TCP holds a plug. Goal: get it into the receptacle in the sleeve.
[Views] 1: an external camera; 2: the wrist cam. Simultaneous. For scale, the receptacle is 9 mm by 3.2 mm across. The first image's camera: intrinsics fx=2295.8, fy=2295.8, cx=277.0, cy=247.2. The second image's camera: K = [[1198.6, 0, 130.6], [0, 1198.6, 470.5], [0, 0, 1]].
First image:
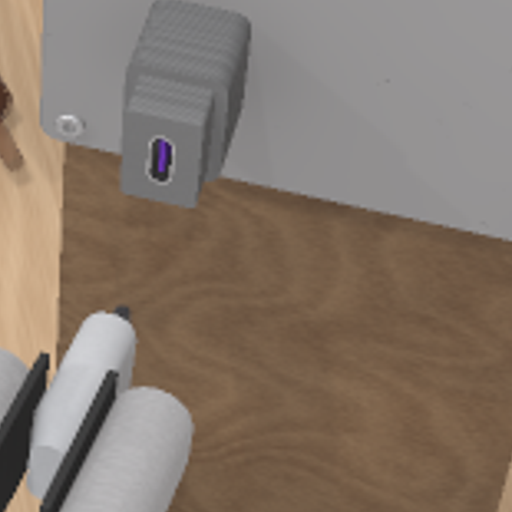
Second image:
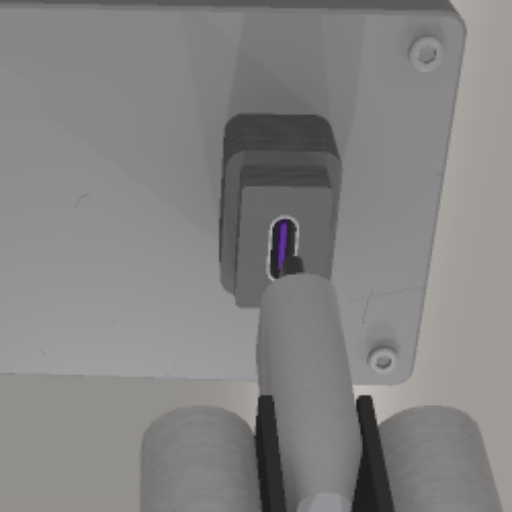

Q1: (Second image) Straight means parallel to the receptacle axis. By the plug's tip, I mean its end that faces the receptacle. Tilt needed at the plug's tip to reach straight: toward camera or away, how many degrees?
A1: Away, 14°

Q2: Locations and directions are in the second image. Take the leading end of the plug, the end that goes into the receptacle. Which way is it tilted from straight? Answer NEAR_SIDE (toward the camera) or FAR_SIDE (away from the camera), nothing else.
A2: NEAR_SIDE

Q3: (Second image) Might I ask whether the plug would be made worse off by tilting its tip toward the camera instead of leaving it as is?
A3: Yes

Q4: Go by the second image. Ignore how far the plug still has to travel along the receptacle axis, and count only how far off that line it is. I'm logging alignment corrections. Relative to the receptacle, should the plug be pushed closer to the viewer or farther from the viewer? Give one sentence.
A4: It should be pushed farther from the viewer.

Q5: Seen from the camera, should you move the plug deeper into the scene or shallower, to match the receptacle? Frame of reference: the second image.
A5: Deeper

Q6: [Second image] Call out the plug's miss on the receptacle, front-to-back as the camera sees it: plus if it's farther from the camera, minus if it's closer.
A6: -7.9 mm
